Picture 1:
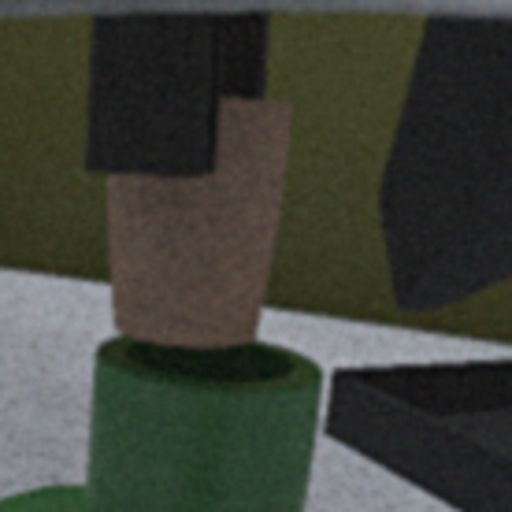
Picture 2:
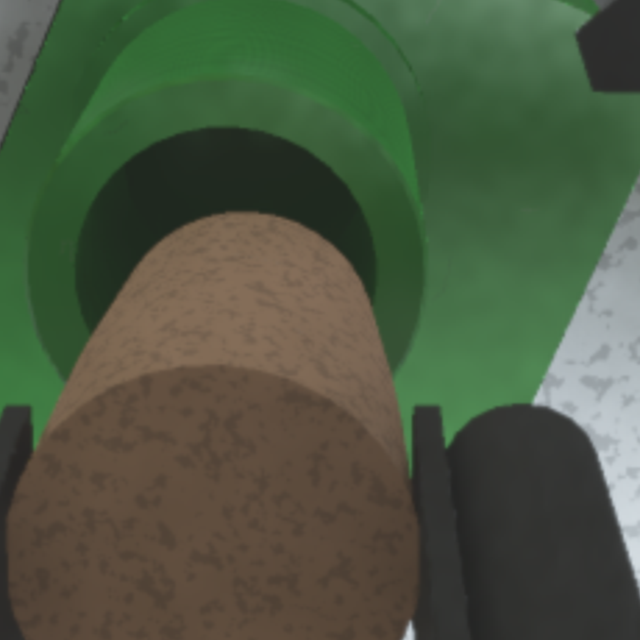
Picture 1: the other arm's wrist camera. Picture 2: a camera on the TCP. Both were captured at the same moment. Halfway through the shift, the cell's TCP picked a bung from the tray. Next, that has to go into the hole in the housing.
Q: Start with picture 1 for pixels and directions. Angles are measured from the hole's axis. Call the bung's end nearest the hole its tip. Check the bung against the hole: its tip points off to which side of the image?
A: Right
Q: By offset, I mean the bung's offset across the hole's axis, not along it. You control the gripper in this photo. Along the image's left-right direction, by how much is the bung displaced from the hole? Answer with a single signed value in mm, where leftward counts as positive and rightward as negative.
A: +3.8 mm
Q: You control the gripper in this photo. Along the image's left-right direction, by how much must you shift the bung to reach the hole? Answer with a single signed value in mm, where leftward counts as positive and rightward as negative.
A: -3.8 mm
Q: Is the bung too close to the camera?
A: Yes.
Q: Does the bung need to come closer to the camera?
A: No.
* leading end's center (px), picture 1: (185, 329)
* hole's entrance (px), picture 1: (210, 357)
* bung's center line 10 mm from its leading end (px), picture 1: (190, 256)
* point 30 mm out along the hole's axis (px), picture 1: (233, 137)
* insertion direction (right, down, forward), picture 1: [-0.09, 0.97, 0.22]
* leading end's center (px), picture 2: (245, 335)
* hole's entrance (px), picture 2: (225, 273)
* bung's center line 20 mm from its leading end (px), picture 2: (226, 466)
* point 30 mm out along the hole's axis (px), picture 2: (193, 449)
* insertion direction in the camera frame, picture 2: [0.00, -0.14, 0.99]
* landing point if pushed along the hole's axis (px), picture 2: (247, 316)
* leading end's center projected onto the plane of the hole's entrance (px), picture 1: (182, 356)
